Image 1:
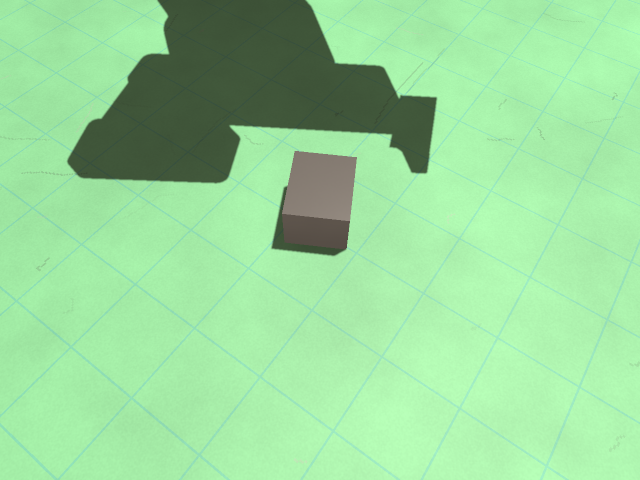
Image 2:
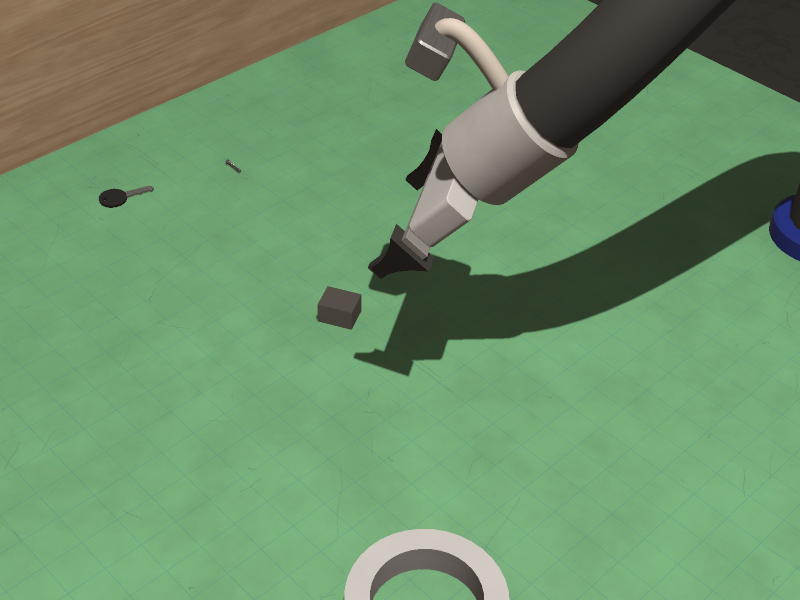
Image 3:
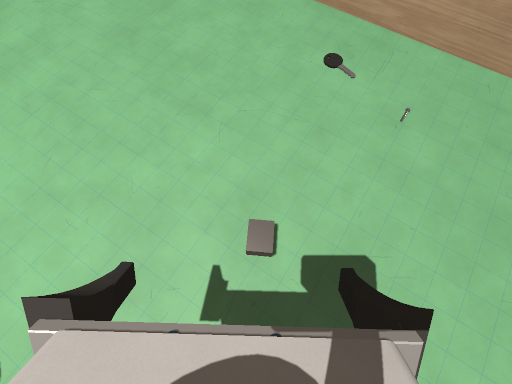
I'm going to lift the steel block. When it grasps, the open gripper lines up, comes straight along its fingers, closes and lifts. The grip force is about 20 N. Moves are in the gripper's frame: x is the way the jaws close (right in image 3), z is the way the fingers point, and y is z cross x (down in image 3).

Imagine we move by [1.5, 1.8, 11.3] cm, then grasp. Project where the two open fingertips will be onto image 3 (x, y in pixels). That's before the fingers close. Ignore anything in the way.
[206, 221] and [318, 224]

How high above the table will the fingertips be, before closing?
2.3 cm

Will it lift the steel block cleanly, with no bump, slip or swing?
No.
